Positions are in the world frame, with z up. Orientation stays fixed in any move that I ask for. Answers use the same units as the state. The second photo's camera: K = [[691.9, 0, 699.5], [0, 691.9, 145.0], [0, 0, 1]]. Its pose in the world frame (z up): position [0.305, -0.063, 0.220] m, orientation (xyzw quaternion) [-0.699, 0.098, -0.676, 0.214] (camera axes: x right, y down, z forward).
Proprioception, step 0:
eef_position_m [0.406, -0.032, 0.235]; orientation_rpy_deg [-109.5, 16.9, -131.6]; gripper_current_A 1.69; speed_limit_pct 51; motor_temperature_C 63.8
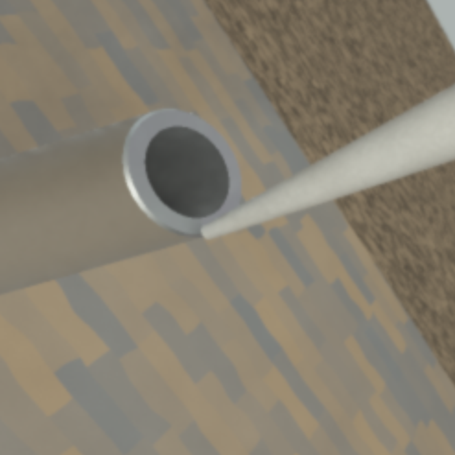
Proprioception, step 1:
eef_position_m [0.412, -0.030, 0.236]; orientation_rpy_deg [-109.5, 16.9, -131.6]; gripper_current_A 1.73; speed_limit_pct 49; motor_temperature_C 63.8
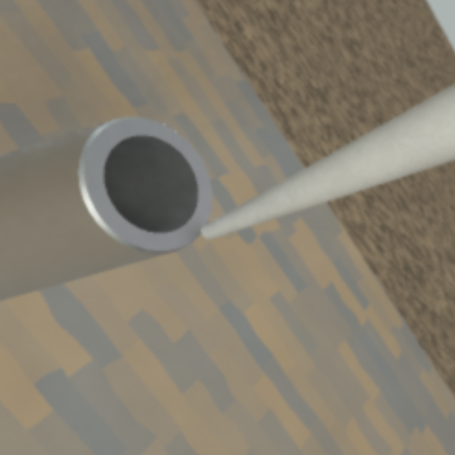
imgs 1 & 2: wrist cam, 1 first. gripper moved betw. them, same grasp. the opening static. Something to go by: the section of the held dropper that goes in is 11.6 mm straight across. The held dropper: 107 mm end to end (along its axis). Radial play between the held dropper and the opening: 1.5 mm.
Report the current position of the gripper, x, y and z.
[0.412, -0.030, 0.236]
